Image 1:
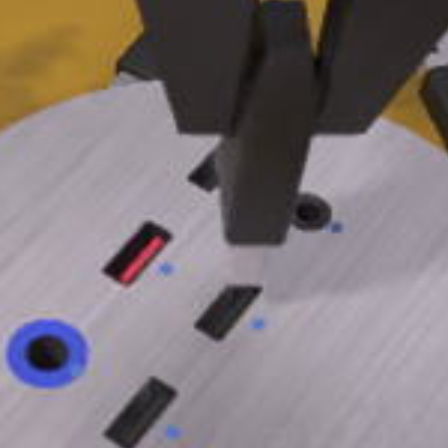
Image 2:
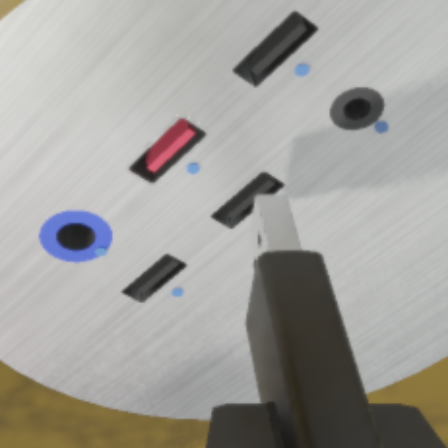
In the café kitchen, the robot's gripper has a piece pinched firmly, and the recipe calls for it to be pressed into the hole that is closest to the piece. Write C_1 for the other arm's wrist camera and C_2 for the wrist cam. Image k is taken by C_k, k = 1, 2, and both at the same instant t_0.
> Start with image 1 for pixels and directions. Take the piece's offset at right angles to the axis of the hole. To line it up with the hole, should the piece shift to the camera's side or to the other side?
the camera's side
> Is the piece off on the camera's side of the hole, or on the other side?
the other side
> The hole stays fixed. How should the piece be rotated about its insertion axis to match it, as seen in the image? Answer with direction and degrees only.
clockwise 37 degrees
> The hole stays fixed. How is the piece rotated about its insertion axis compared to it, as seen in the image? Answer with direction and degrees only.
counterclockwise 37 degrees
